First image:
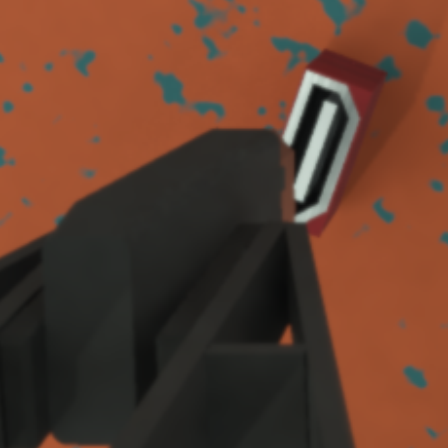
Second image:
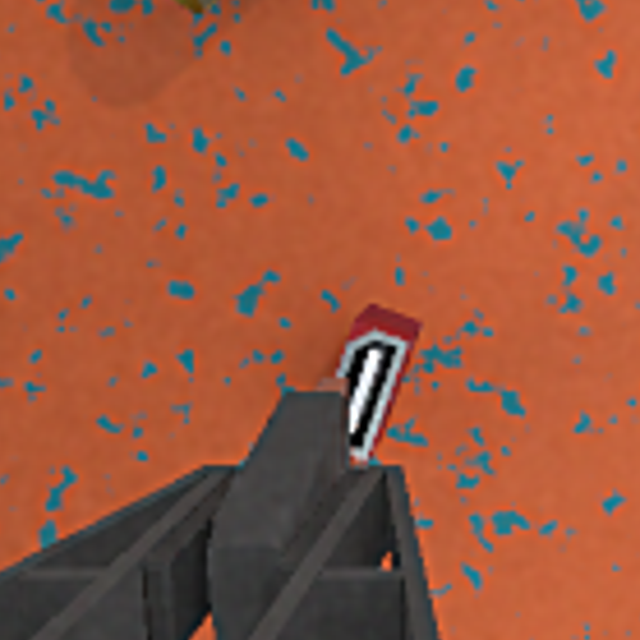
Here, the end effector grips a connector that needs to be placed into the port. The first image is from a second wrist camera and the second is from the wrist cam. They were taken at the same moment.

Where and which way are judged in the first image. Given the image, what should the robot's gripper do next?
Swing the connector's back end 3° right and 3° down in the image, pivoting on its leading end. Twist it 21° clockwise, as seen from its back end. Then guide it straight in.
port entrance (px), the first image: x=312, y=153
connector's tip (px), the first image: x=272, y=201
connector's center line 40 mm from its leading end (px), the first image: x=120, y=318
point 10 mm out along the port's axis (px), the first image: x=293, y=176
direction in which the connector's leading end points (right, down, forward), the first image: [0.08, -0.14, 0.99]
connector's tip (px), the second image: x=330, y=437
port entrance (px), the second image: x=360, y=392
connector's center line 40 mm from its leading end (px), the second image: x=264, y=597
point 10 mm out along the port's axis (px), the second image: x=345, y=414
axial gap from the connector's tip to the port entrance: 19.7 mm
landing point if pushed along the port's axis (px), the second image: x=361, y=392
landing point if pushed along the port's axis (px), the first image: x=311, y=153

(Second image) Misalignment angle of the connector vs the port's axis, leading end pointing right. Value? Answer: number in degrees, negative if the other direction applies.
-3
